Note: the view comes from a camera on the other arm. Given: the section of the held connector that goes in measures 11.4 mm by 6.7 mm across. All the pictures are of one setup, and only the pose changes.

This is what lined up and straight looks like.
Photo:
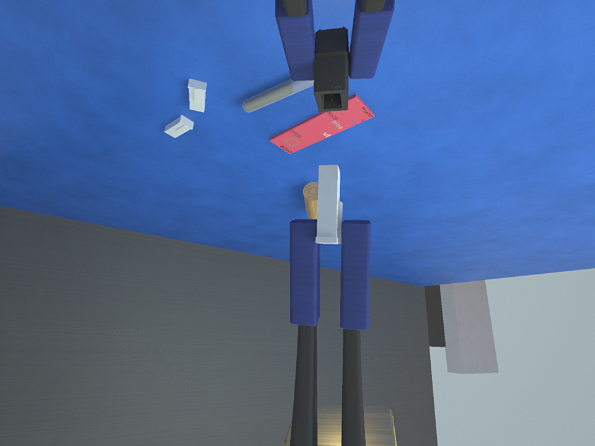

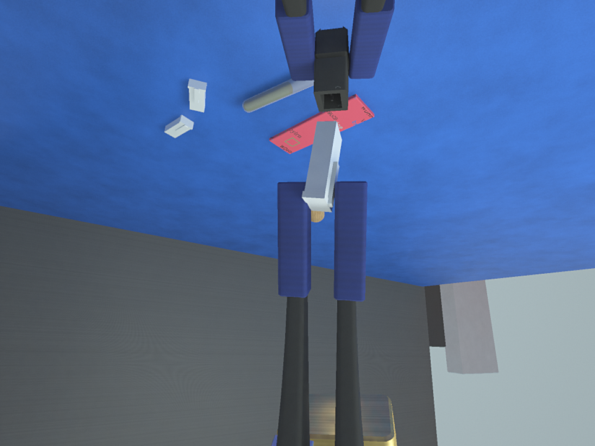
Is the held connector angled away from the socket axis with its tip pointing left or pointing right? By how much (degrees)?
7° right
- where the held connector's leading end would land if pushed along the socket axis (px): (331, 91)
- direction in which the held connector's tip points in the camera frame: [0.17, -0.96, 0.24]
